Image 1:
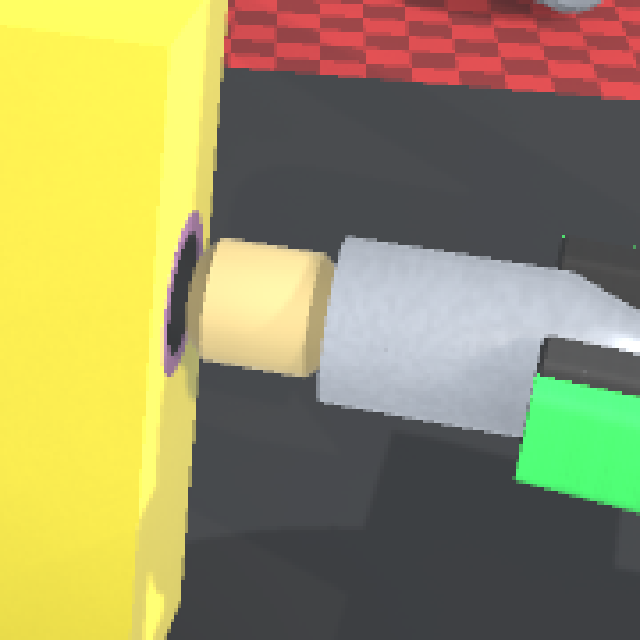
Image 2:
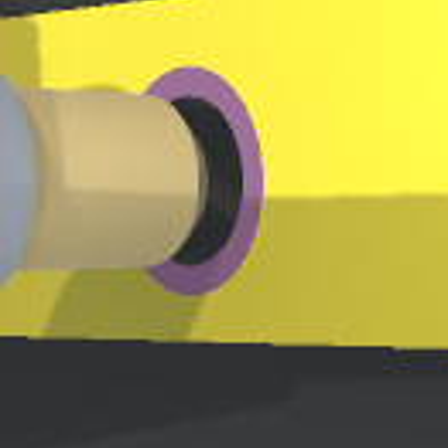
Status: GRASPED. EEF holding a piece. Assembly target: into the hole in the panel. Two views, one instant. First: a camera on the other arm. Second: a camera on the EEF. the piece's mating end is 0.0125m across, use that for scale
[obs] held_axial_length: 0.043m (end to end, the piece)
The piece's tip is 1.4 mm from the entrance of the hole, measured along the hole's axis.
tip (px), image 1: [195, 295]
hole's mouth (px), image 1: [182, 293]
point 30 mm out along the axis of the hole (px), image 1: [484, 344]
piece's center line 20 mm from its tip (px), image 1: [395, 329]
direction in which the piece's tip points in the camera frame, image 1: [-0.95, -0.15, 0.28]
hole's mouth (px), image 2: [188, 181]
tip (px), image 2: [170, 180]
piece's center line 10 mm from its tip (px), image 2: [26, 179]
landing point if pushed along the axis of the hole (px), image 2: [188, 181]
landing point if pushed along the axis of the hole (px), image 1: [182, 293]
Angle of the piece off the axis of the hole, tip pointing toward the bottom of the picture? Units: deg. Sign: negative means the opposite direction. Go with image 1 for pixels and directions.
0
